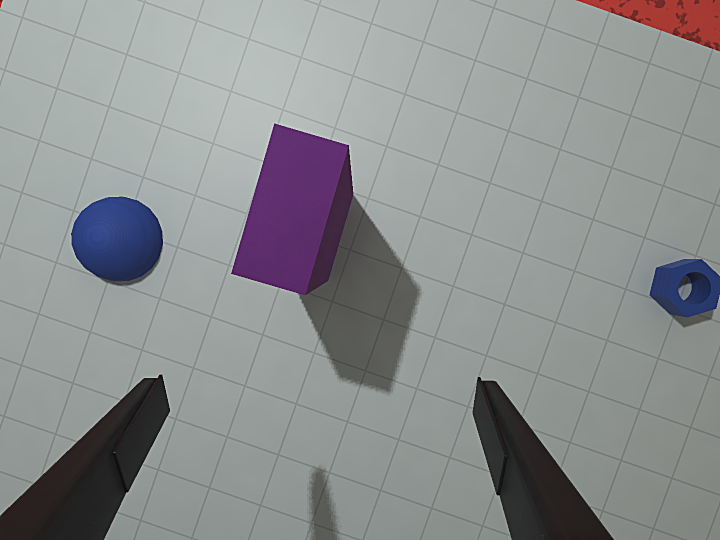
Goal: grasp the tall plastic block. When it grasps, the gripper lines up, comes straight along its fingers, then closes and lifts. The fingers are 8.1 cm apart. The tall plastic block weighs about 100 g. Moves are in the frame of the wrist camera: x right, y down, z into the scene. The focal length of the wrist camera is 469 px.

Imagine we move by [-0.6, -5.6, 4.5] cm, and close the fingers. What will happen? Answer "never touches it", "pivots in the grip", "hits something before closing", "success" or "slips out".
success

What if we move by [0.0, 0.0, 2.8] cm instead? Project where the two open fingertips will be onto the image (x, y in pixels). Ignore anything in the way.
[202, 369] and [453, 371]

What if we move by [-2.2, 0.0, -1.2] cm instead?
[50, 406] and [393, 409]

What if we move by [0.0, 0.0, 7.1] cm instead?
[237, 347] and [432, 349]

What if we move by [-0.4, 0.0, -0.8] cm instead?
[135, 400] and [464, 403]

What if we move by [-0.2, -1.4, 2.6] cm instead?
[195, 326] and [449, 328]

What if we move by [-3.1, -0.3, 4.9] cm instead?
[136, 350] and [357, 352]
